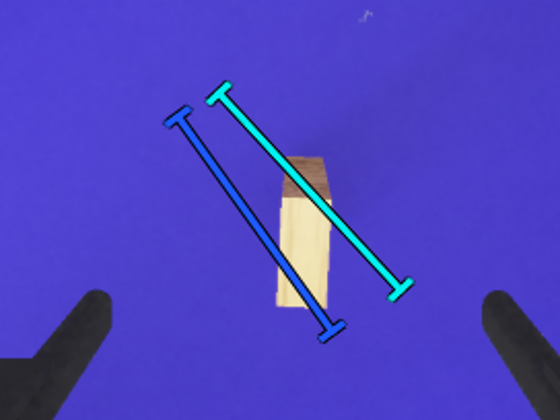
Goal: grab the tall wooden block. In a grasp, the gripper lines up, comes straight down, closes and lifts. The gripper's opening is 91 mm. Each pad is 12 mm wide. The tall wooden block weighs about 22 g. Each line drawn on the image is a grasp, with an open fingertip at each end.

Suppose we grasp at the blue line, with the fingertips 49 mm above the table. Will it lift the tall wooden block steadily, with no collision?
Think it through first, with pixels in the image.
Open fingertips: (177, 116) and (332, 331)
Way in: clear.
The fingers overlap it by 24 mm from their tips.
They only catch its edge, so the first finger pushes it aside.
Answer: No.
